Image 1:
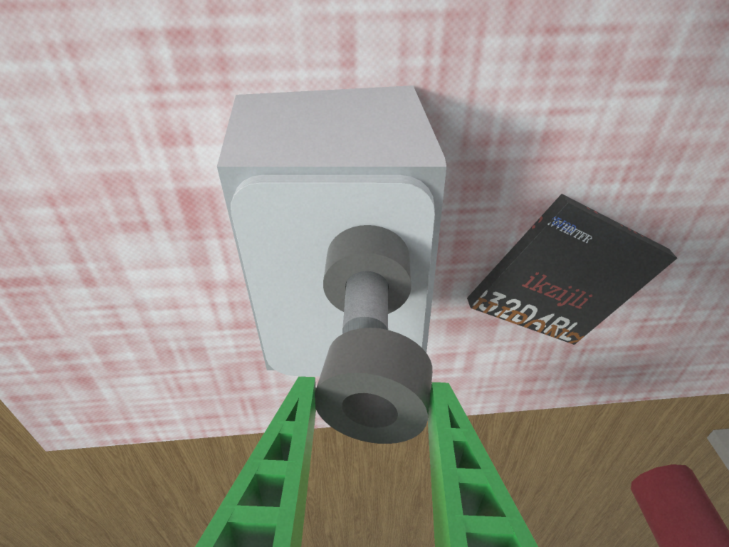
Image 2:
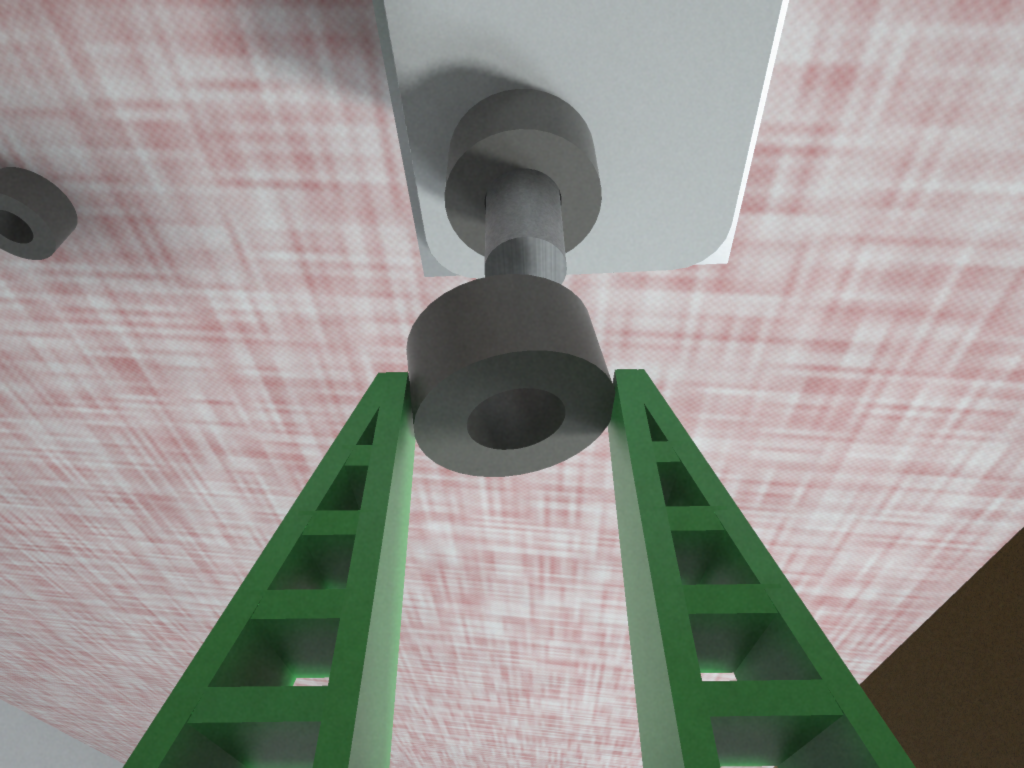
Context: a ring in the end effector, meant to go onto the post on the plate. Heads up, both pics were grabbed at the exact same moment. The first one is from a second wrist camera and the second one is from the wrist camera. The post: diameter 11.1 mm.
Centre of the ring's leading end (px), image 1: (379, 364)
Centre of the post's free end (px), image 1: (365, 332)
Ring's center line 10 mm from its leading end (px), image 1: (371, 401)
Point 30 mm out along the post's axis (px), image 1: (360, 447)
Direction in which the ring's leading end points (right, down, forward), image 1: [0.19, -0.63, 0.75]
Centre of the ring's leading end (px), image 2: (500, 344)
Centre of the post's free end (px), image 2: (525, 270)
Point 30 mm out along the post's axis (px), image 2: (531, 452)
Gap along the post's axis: 11.4 mm
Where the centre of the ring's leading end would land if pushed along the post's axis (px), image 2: (500, 285)
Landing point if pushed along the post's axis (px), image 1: (379, 326)
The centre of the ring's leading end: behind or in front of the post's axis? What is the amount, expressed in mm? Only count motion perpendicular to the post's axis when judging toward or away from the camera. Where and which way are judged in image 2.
2.5 mm behind
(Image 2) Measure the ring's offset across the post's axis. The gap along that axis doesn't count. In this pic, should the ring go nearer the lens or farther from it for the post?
Nearer
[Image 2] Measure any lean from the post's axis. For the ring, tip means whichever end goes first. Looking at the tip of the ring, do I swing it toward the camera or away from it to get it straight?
Away
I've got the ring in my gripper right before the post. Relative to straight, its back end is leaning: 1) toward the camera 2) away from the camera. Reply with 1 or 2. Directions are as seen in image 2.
2
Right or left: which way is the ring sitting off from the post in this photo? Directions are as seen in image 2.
left
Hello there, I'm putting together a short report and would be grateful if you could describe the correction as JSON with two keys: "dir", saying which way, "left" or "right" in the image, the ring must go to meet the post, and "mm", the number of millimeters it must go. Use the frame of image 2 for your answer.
{"dir": "right", "mm": 3.5}
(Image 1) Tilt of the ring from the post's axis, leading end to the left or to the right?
Right
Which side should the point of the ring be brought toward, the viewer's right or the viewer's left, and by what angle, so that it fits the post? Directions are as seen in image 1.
The viewer's left, 9°
